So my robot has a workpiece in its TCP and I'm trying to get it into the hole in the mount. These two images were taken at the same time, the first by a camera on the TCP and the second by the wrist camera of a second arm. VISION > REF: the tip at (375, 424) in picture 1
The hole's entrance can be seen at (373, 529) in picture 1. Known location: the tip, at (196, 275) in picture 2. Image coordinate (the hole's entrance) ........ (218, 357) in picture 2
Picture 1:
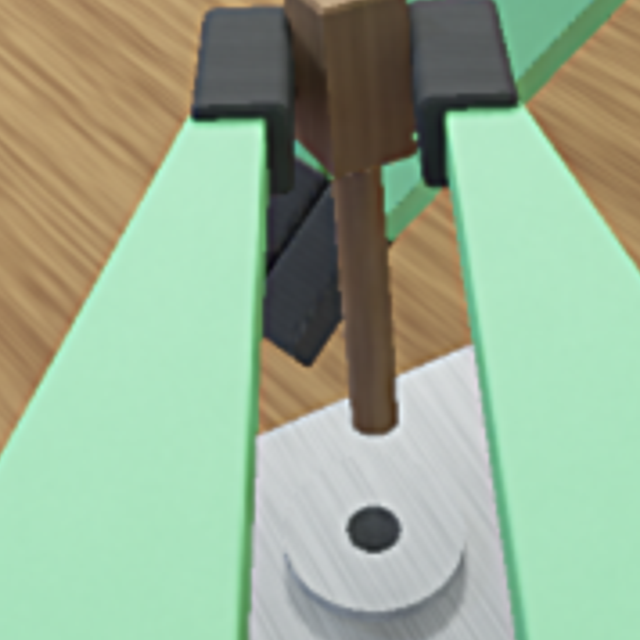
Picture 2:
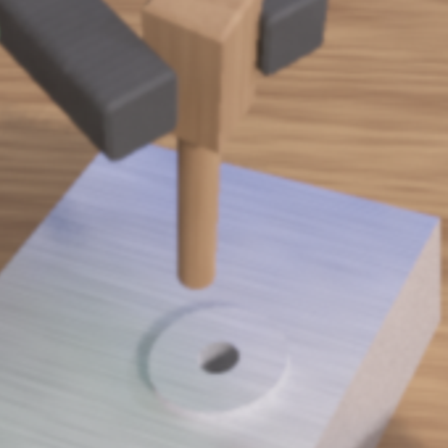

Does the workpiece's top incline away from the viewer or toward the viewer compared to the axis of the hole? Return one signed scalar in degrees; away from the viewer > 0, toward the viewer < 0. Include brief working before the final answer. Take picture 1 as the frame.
If it were straight, the workpiece would be seen about 39° from end-on
It's seen about 53° from end-on
Its top leans 53 - 39 = 14° away from the viewer, so its tip points toward the viewer
=> 14
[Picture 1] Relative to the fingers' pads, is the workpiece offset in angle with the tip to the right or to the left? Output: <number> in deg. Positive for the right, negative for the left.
1
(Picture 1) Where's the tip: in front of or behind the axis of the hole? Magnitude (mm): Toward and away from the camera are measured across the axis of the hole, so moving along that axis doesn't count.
In front, 0.1 mm
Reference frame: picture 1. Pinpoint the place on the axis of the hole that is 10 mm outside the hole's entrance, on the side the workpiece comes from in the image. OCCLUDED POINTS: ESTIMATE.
(369, 467)
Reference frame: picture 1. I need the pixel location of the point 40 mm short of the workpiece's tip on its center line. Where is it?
(349, 70)
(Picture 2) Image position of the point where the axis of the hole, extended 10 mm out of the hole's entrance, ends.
(208, 308)
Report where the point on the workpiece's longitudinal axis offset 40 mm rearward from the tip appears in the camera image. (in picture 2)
(201, 58)
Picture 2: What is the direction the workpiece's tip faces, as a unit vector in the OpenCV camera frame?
[-0.16, 0.51, 0.84]
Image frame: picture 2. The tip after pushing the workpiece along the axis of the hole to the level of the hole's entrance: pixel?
(213, 360)
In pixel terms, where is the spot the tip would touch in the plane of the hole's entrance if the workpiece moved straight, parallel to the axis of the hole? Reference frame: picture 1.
(381, 529)
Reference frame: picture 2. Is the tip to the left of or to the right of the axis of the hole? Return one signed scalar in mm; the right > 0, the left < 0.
-0.8
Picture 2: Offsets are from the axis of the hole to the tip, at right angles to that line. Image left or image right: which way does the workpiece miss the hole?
Image left
